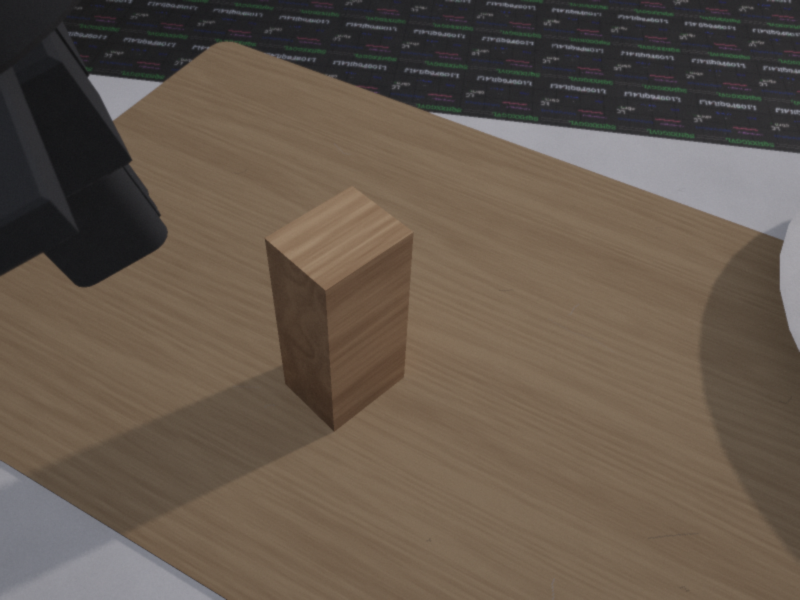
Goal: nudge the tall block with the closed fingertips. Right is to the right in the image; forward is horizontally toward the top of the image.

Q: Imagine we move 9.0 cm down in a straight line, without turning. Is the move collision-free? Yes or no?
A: Yes
